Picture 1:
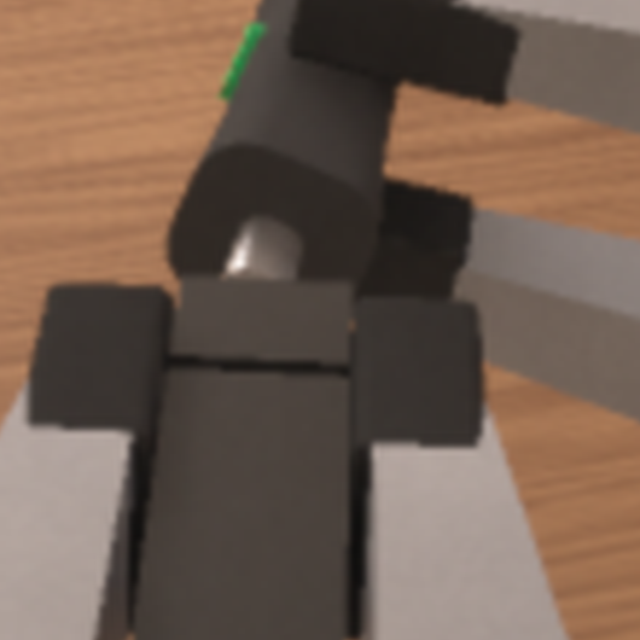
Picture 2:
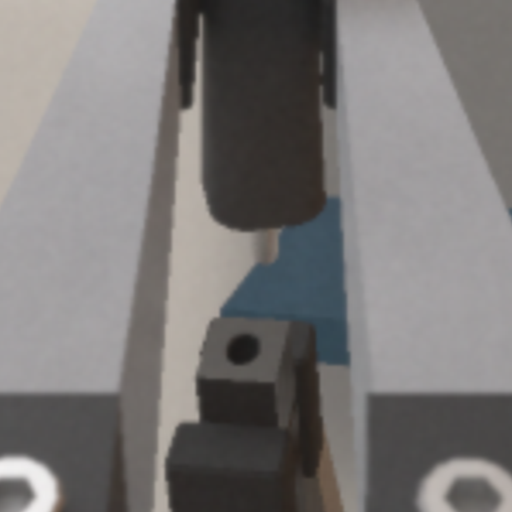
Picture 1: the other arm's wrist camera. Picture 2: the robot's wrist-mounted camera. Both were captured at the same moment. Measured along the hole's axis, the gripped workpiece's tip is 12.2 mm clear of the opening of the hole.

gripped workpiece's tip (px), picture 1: (255, 290)
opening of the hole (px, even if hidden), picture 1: (263, 342)
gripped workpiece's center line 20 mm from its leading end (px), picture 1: (289, 179)
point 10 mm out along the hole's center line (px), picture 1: (268, 265)
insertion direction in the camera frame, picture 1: [-0.03, 0.42, -0.91]
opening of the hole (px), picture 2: (243, 348)
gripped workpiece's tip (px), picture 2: (263, 251)
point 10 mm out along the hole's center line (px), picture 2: (236, 271)
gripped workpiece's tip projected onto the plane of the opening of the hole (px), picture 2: (272, 345)
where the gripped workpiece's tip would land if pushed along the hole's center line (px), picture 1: (248, 385)
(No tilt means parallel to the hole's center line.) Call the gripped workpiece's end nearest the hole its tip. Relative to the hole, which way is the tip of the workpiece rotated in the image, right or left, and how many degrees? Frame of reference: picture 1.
Left, 5 degrees
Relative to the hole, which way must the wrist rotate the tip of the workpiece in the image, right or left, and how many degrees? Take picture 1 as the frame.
Right, 5 degrees
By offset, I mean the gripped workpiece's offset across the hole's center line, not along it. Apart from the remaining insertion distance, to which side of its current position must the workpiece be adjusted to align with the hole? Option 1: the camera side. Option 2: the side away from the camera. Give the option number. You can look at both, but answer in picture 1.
1
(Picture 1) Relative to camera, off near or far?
Far
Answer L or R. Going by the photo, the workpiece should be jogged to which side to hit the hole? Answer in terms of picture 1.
R
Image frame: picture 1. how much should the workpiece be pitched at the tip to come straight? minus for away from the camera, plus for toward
-4°
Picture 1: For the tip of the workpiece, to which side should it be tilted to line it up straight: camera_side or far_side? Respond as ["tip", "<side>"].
["tip", "far_side"]
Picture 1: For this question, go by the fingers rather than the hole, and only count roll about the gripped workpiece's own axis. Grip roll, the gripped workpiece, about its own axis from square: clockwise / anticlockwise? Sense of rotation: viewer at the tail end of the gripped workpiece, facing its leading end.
anticlockwise
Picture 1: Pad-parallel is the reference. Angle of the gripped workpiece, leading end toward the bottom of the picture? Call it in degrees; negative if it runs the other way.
0
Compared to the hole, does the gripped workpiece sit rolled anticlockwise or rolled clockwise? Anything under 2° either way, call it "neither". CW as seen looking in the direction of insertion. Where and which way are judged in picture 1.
anticlockwise
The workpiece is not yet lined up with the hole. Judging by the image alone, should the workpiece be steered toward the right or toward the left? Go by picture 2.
Toward the left
